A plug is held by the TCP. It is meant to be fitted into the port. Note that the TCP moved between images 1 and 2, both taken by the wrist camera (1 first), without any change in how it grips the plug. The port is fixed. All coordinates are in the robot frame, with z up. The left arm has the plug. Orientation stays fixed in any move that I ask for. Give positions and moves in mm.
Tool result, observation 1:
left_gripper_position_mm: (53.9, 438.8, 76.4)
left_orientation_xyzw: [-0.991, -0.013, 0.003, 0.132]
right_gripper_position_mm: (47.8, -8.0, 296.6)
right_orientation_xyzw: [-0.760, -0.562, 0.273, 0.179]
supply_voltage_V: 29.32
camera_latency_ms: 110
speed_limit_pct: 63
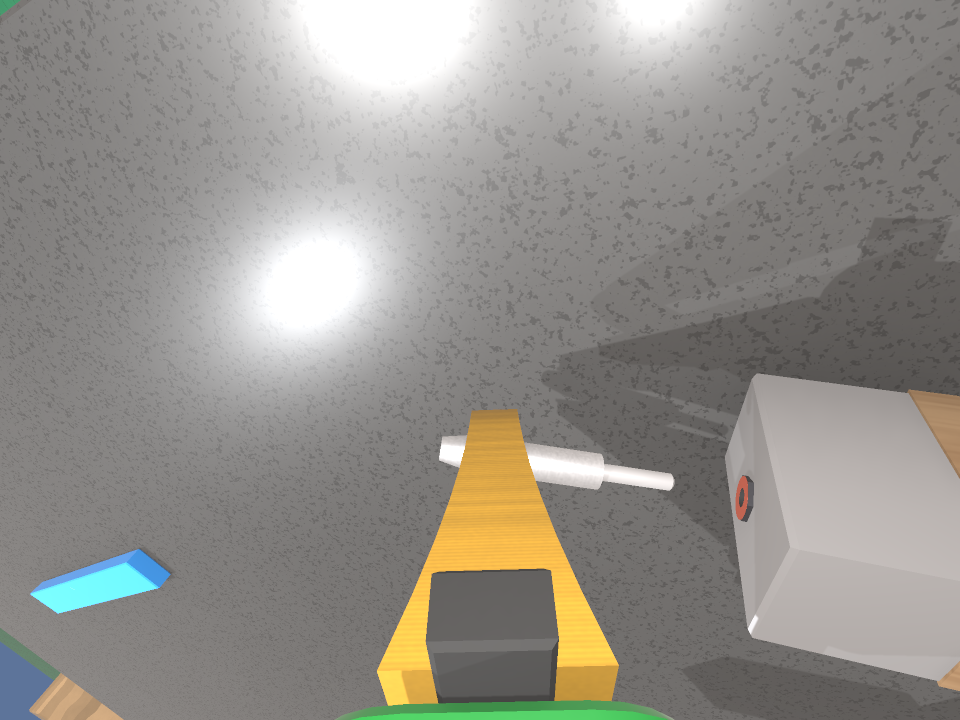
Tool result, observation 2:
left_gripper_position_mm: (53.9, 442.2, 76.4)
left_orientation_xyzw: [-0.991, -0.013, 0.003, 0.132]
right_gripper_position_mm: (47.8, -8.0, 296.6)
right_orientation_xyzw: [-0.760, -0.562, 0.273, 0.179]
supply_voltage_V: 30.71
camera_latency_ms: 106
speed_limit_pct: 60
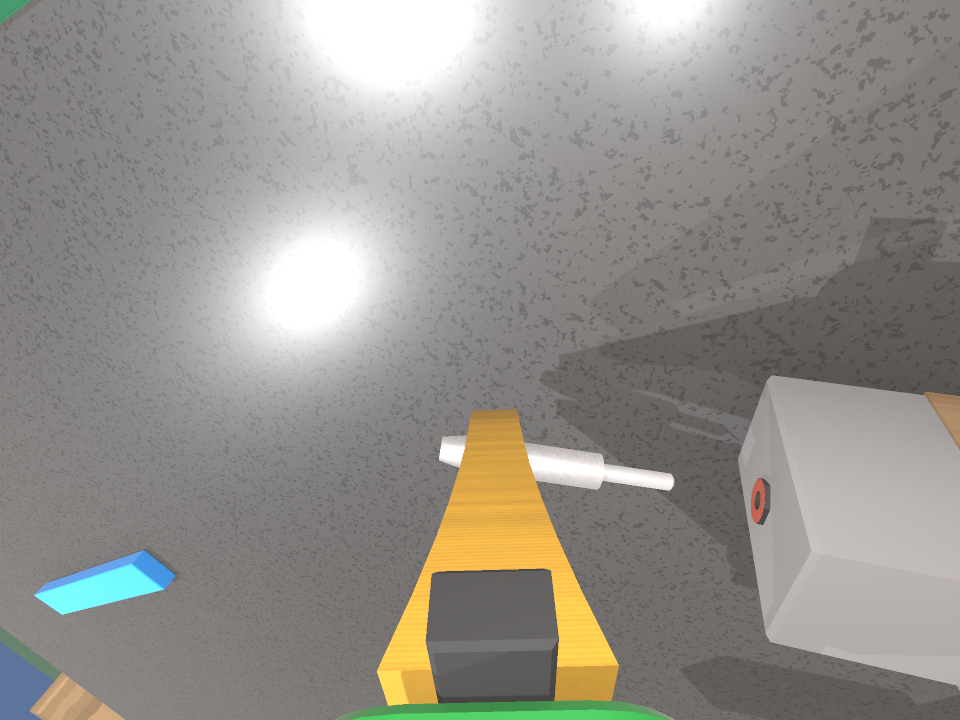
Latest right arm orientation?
[-0.760, -0.562, 0.273, 0.179]
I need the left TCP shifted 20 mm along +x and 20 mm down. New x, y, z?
(73.9, 442.2, 56.4)
